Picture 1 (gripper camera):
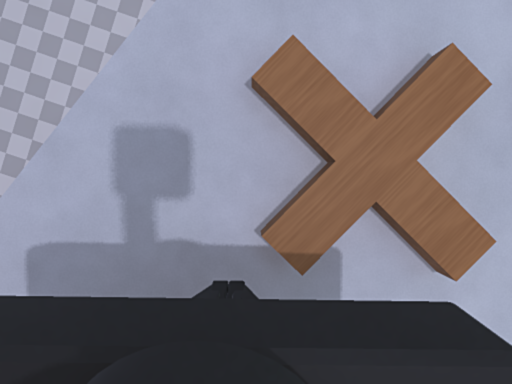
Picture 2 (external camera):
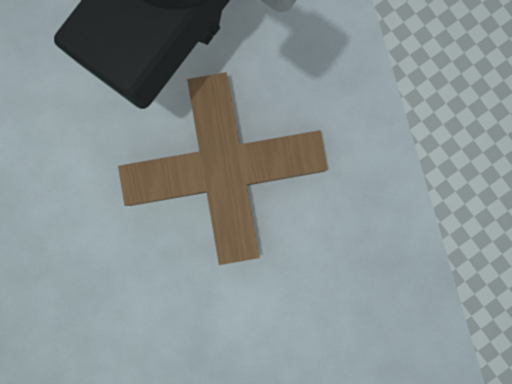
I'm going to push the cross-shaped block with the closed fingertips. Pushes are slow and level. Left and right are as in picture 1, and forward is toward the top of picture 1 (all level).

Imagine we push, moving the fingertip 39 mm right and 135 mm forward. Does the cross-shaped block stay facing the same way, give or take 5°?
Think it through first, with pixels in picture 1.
The push goes from [228, 291] to [308, 15].
In picture 1, it goes mostly up.
The center of mass is at [369, 161].
The push's line passes left of the center of mass.
Pushing up, left of the center of mass, turns it clockwise.
Answer: No.
